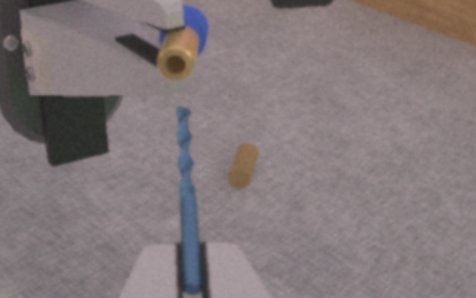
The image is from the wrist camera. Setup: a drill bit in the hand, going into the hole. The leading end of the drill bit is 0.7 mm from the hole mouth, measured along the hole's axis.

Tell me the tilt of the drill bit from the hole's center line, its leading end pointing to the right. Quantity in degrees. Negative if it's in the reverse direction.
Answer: -10
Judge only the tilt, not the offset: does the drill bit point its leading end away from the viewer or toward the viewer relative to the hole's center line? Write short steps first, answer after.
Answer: Leading end at [183, 109]
50 mm back along its center line: [192, 283]
If it were straight, that would be at [154, 240]
The difference has a component of 38.3 px away from the viewer
At about 4.58 px/mm, that's 38.3 / 4.58 = 8.4 mm
Its back end leans asin(8.4 / 50) = 10° that way, so its leading end points toward the viewer
=> toward
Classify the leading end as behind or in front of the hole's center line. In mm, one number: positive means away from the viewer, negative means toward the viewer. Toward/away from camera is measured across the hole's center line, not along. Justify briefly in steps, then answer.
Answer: Leading end at [183, 109], hole at [175, 64]
Gap along the axis ≈ 0.7 mm
Pushed straight in, it lands at [183, 108]
Its miss has a component of 40.4 px away from the viewer
Scale that way ≈ 4.09 px/mm
Offset = 40.4 / 4.09 = 9.9 mm
=> 9.9
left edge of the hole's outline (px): [165, 62]
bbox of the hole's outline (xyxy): [165, 55, 185, 74]
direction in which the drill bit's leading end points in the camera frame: [-0.03, -0.45, 0.89]
